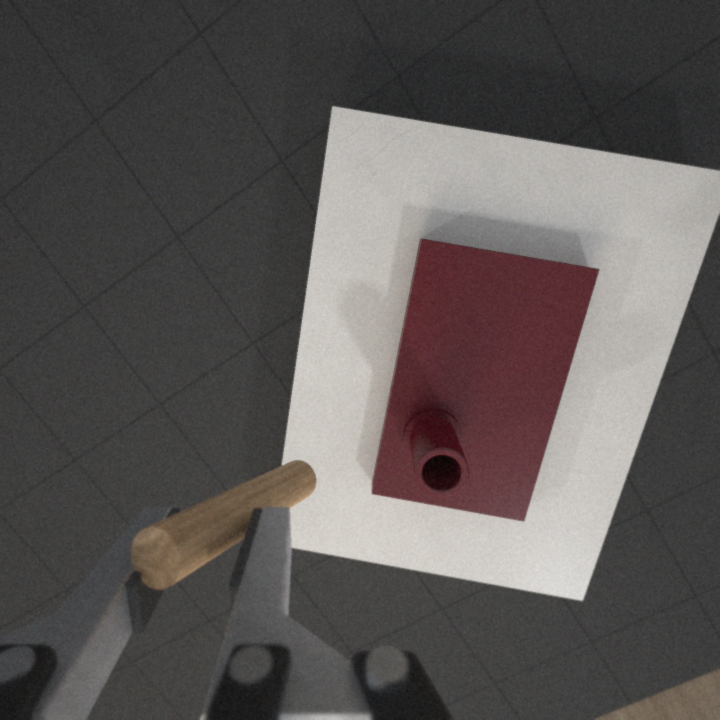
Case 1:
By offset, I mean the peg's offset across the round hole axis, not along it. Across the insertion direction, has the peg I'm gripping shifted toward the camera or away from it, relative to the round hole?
It has shifted toward the camera.
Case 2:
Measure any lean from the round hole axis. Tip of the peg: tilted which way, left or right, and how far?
17° to the right
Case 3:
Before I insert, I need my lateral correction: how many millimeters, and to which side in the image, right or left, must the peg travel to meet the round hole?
37 mm, right
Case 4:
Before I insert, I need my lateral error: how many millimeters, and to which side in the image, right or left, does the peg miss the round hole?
37 mm, left
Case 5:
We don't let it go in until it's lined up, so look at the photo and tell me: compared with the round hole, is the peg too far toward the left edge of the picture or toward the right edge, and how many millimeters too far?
Toward the left edge, 37 mm
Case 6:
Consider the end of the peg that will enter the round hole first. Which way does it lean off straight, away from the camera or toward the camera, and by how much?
Away from the camera, 14°
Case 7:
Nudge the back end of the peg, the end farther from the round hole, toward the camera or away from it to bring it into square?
Away from it
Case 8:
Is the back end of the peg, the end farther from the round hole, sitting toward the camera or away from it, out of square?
Toward the camera
